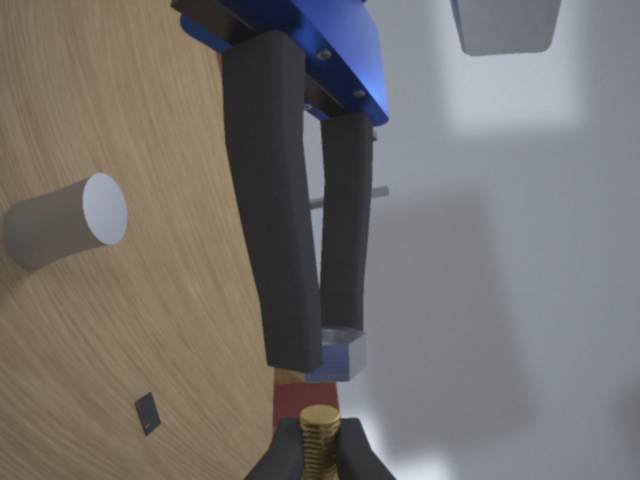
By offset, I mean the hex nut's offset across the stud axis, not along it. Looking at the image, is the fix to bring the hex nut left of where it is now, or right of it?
The fix is to bring it left.
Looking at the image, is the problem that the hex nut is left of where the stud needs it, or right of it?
It's right of it.
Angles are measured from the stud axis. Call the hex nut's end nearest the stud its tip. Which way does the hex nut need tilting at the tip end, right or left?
Left
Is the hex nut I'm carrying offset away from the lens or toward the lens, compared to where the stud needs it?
It's offset away from the lens.
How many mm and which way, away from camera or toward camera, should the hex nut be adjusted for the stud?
1.3 mm toward the camera.
